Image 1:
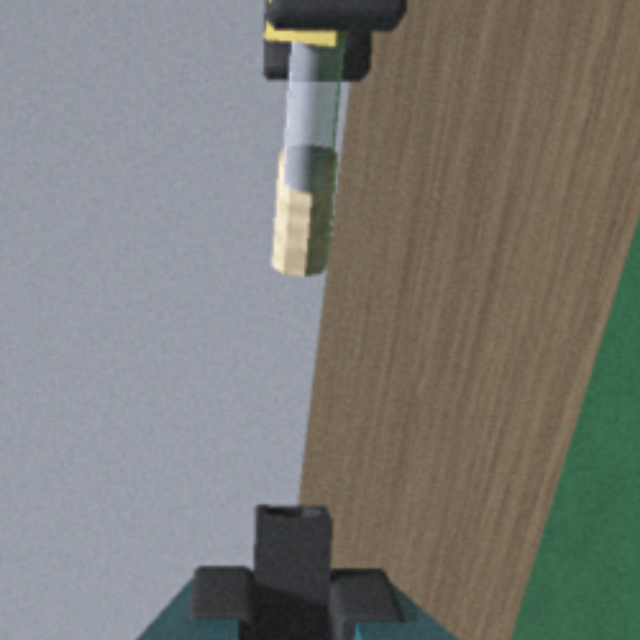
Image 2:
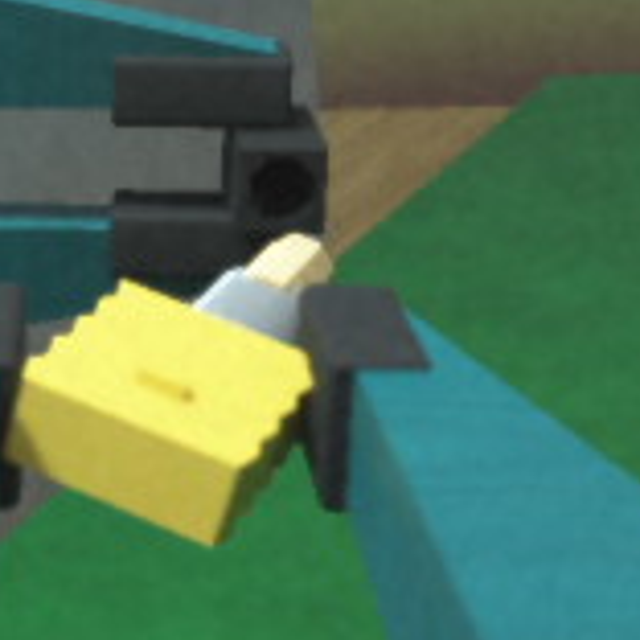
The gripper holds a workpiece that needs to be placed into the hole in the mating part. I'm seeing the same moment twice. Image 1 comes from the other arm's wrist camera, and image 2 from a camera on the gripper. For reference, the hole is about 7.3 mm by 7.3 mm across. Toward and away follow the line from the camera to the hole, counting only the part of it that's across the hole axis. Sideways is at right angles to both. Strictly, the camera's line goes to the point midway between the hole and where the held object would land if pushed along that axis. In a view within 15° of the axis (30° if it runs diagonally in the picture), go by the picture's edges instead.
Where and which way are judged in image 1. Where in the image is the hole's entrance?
(292, 511)

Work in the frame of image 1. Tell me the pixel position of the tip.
(300, 266)

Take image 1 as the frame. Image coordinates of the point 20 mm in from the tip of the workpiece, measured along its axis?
(314, 94)

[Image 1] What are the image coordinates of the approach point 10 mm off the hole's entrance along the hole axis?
(295, 435)

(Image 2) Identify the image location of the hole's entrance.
(282, 191)

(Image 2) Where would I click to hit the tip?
(299, 268)

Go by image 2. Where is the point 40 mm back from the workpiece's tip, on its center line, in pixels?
(161, 416)

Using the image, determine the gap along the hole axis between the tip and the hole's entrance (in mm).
30.8 mm

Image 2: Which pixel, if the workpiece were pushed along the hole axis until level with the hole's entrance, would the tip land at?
(269, 189)

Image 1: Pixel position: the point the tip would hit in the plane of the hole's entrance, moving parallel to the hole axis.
(292, 513)

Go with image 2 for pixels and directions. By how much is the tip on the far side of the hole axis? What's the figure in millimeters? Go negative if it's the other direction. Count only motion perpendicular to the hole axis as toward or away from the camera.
-0.7

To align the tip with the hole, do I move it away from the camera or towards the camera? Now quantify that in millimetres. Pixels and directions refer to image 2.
away, 0.7 mm

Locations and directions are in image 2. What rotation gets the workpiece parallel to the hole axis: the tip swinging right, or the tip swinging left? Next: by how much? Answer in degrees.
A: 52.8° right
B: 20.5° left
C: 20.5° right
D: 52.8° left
B

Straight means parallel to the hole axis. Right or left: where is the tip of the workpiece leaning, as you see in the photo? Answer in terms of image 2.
right
